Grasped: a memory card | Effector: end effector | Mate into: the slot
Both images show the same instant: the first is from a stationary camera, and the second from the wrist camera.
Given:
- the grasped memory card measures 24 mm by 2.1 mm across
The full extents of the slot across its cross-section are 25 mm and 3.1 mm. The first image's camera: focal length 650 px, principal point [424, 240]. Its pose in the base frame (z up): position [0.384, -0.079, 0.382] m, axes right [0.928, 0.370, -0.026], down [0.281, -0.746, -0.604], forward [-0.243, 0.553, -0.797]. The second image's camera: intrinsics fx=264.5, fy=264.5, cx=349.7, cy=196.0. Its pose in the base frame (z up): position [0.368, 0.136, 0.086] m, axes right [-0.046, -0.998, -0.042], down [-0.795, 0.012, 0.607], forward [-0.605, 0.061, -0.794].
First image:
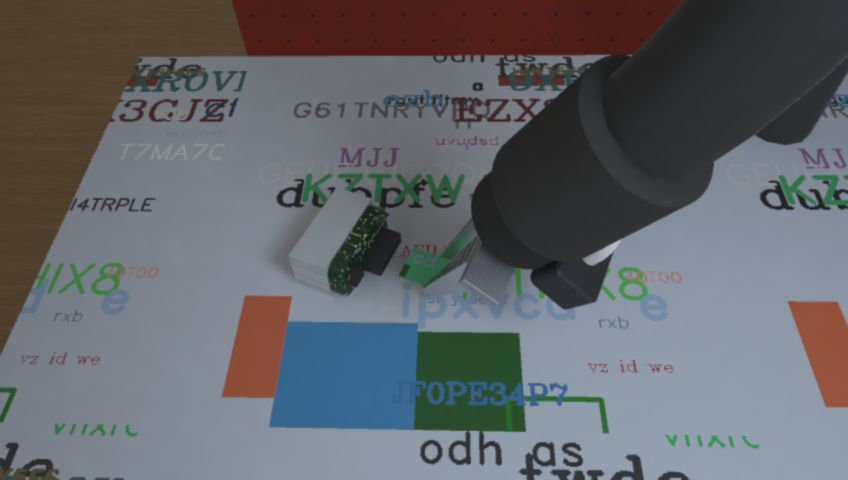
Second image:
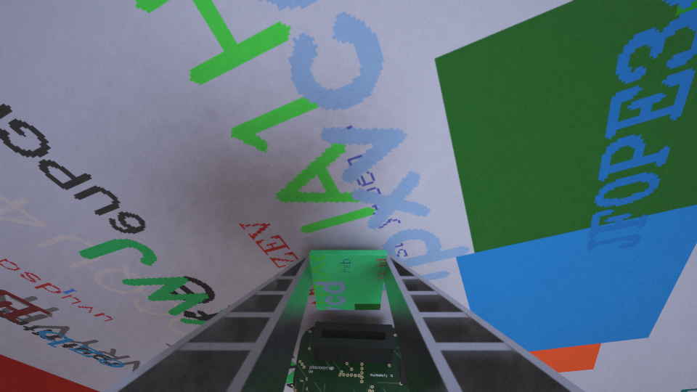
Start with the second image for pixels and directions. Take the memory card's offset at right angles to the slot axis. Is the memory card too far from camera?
Yes
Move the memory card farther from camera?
No
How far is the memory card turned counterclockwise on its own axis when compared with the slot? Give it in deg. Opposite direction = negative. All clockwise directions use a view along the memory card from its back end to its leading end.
+2
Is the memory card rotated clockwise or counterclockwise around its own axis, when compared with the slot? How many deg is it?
2° counterclockwise
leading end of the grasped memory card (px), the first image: [406, 261]
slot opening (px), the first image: [391, 254]
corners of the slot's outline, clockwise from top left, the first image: [399, 239], [399, 241], [382, 270], [382, 267]
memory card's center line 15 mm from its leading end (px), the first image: [427, 269]
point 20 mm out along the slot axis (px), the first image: [418, 264]
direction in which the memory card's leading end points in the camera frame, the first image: [-0.91, -0.31, 0.27]
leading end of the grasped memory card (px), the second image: [348, 307]
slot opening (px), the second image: [353, 334]
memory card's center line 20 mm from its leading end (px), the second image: [348, 275]
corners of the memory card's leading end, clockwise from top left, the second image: [317, 305], [379, 305], [379, 310], [316, 310]
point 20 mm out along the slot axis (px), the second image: [353, 306]
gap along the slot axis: 9.8 mm
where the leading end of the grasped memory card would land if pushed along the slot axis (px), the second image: [348, 320]
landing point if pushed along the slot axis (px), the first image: [393, 256]
